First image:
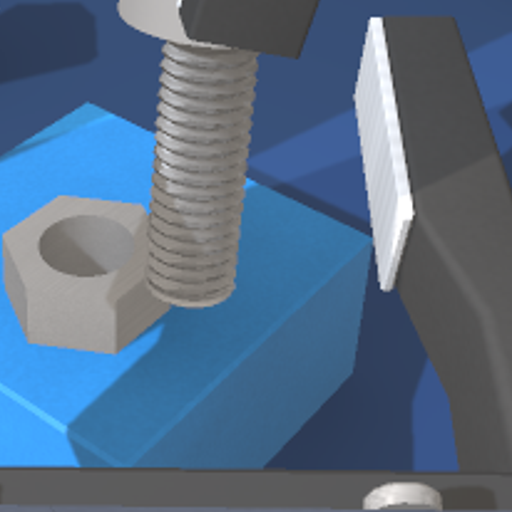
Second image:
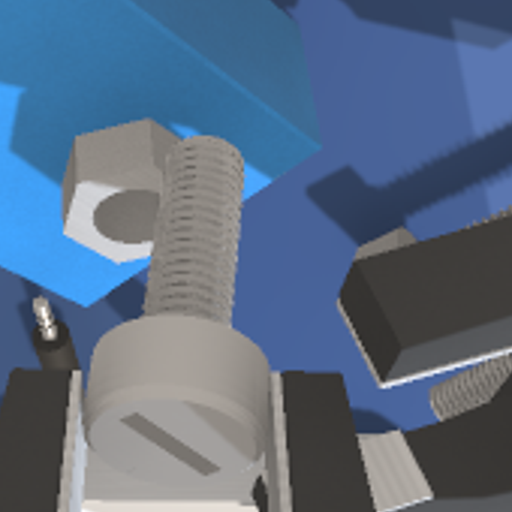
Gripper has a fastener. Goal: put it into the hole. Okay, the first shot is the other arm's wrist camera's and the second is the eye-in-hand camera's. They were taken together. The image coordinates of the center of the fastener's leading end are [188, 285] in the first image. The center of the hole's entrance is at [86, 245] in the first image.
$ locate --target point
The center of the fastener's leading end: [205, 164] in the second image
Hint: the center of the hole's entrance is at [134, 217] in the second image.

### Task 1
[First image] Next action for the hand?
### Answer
Swing the fastener's tail end 3° left and 10° closer to the camera, pivoting on its tip. Move the fastener 0.0137 m left and 0.0091 m farther from the camera. Then slide it straight in.
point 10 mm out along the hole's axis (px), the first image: [86, 186]
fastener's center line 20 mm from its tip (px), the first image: [201, 145]
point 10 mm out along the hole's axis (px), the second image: [138, 268]
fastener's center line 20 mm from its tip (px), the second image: [192, 268]
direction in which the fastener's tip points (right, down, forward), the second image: [0.10, -0.84, 0.53]
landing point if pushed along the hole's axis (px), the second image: [204, 157]
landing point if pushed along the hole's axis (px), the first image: [188, 292]
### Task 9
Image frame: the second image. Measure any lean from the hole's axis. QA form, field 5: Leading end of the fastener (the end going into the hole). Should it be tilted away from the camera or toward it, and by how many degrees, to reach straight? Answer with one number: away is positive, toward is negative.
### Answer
-5°
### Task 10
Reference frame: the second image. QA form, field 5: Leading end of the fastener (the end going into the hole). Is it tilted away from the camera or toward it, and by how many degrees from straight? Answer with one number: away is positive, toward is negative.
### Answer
5°
